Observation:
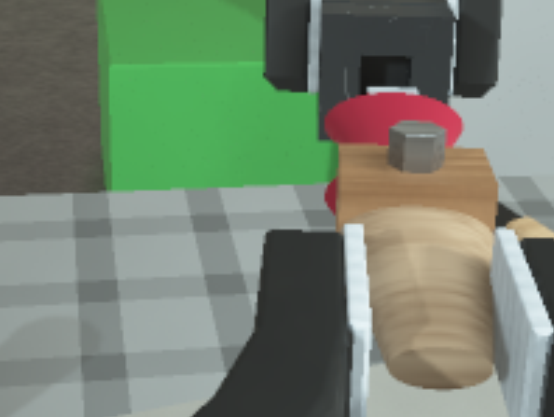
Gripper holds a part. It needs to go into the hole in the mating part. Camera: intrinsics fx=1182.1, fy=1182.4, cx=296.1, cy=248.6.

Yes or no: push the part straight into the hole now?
Yes. It's lined up and straight, so slide it straight in.
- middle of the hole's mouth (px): (385, 81)
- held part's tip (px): (390, 110)
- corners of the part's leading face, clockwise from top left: (367, 85), (416, 87), (413, 134), (365, 132)
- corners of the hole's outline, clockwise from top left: (360, 55), (412, 56), (408, 106), (358, 104)
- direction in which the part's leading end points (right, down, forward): [0.02, -0.39, 0.92]
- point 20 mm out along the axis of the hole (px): (394, 127)
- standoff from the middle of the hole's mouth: 13 mm
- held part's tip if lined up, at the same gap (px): (390, 110)
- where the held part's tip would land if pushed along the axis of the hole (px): (385, 81)
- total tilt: 0°
